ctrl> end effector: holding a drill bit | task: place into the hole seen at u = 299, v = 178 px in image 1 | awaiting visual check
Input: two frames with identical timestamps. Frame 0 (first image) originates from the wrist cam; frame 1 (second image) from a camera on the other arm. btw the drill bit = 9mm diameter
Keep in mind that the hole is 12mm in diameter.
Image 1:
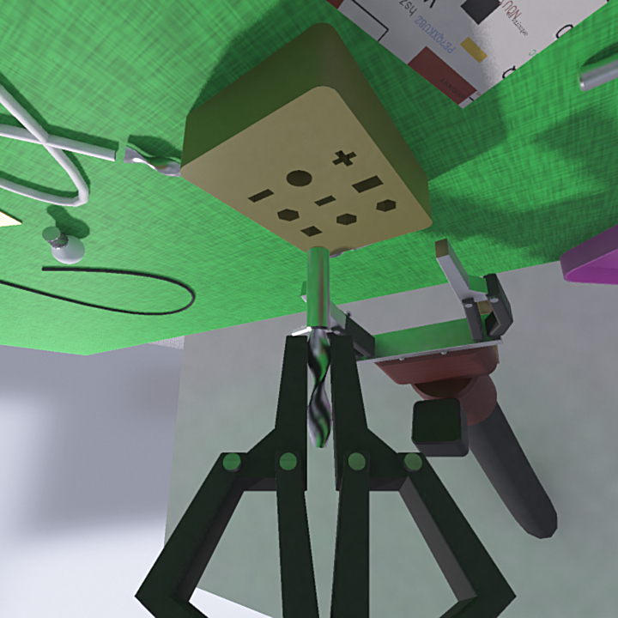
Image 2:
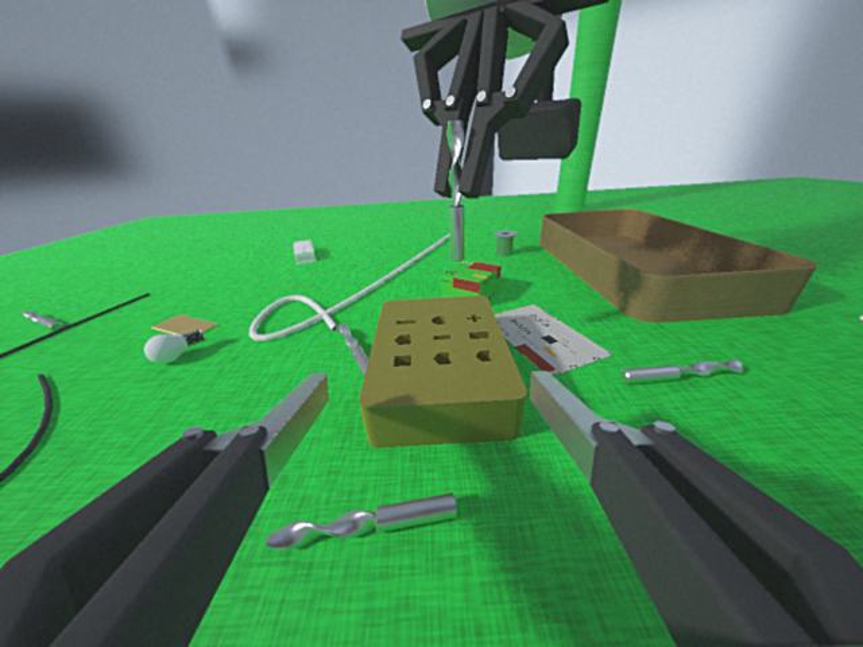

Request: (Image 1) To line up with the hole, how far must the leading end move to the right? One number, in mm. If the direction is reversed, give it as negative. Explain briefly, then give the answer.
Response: Leading end at [318, 250], hole at [299, 178]
Gap along the axis ≈ 40.6 mm
Pushed straight in, it lands at [317, 163]
Its miss has a component of 18.0 px to the right
Scale that way ≈ 2.27 px/mm
Offset = 18.0 / 2.27 = 7.9 mm
So: -7.9
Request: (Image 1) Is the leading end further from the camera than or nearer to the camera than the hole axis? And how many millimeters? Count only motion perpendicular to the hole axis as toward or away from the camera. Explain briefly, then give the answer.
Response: Image 1: leading end at [318, 250], hole at [299, 178]
Image 2: leading end at [457, 259], hole at [440, 320]
Let g be the gap along the axis, d the offset away from image 1's camera, and s the offset to the right in image 1
s ≈ 7.9 mm
In image 1 it looks 26.5 mm out along the axis: 0.81 g + 0.59 d - 0.02 s = 26.5
In image 2 it looks 37.4 mm out along the axis: 0.87 g - 0.41 d - 0.27 s = 37.4
Solving: g = 40.5 mm, d = -10.4 mm
So: Nearer, 10.4 mm
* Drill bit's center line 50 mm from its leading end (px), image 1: [319, 378]
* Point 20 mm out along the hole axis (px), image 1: [299, 217]
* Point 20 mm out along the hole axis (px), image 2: [439, 293]
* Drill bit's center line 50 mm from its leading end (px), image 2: [456, 171]
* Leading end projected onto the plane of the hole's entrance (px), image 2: [457, 316]
